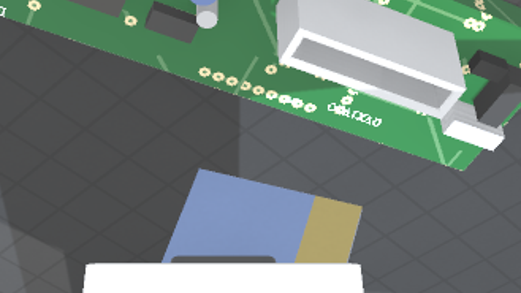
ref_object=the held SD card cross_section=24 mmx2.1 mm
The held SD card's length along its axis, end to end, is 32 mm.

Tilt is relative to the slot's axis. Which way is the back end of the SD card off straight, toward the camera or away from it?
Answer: Away from the camera, by 4°.
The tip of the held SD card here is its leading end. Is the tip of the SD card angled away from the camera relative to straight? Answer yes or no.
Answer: no
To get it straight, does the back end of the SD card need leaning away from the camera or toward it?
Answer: Toward the camera
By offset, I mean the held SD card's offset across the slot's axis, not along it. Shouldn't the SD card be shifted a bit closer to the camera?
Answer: Yes
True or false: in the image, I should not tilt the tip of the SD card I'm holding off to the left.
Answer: False
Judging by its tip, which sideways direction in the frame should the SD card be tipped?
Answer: Left
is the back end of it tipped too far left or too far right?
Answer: left
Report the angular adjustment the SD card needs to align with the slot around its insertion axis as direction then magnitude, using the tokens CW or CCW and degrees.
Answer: CW 24
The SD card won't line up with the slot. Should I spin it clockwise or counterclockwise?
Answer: Spin it 24° clockwise.
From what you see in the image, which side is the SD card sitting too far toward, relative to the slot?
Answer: The left
